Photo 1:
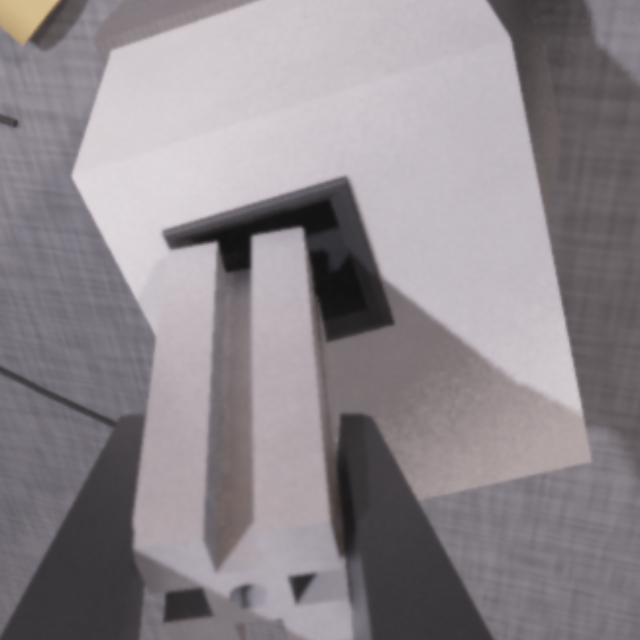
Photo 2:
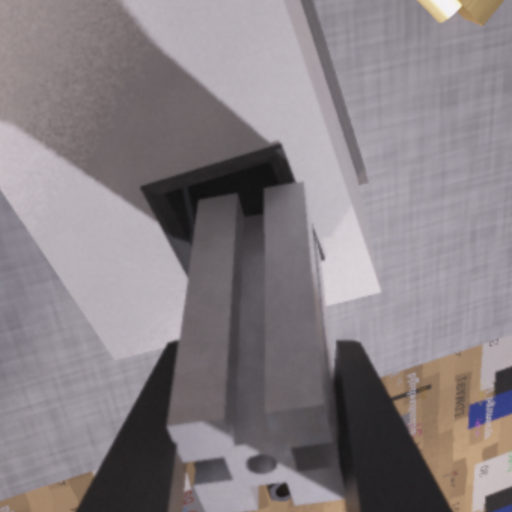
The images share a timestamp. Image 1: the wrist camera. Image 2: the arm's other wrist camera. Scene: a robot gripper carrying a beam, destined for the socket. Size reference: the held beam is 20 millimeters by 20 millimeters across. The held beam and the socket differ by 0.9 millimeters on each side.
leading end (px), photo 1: [248, 293]
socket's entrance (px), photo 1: [282, 282]
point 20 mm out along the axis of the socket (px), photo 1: [287, 371]
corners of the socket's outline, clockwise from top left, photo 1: [190, 246], [331, 205], [369, 316], [239, 351]
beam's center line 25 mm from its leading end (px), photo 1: [249, 412]
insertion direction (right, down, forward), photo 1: [0.00, -0.57, 0.82]
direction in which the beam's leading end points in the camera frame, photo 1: [0.00, -0.57, 0.82]
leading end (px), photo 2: [262, 233]
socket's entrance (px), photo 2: [235, 227]
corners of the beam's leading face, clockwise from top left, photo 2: [198, 200], [303, 181], [321, 264], [224, 280]
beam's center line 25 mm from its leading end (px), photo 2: [261, 323]
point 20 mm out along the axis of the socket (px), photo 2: [232, 294]
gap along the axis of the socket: 2.4 mm
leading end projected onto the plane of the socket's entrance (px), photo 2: [262, 226]
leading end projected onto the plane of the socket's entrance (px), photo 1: [248, 283]
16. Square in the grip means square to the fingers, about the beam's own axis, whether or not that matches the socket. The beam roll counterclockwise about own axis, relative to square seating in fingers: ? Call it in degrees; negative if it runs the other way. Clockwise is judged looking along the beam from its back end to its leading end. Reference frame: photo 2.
12
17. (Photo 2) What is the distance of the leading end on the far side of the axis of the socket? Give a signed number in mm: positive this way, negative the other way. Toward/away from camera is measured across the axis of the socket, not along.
-0.4
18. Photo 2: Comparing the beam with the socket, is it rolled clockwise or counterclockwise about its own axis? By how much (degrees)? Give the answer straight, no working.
clockwise, 7°
